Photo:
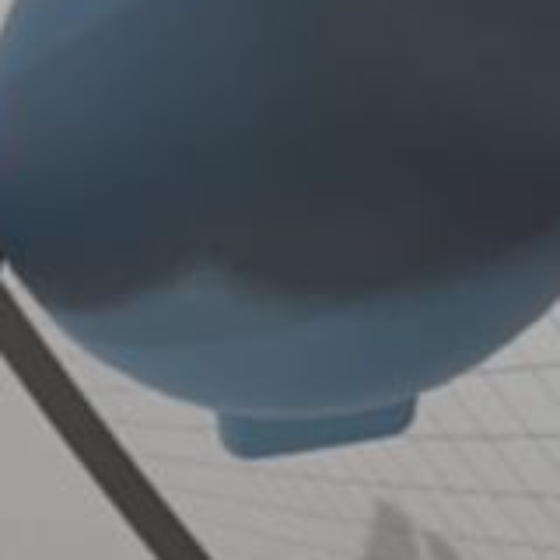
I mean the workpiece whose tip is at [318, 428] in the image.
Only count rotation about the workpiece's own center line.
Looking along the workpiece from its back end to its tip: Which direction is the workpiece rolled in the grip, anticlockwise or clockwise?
anticlockwise
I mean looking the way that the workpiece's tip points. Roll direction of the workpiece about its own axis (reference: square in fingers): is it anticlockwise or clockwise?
anticlockwise
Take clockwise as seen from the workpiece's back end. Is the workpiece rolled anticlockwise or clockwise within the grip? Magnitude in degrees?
anticlockwise, 11 degrees
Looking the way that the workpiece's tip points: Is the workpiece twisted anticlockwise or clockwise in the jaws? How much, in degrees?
anticlockwise, 11 degrees
